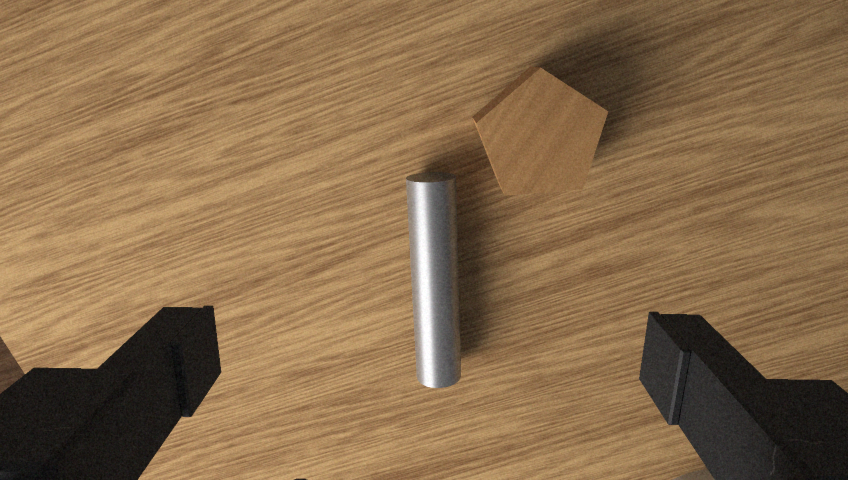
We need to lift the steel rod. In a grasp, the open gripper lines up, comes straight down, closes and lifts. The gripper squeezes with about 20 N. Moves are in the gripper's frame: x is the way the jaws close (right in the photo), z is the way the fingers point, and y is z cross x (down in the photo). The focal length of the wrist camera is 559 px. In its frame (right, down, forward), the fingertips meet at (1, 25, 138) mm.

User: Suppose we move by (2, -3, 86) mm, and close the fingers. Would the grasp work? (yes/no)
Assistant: no
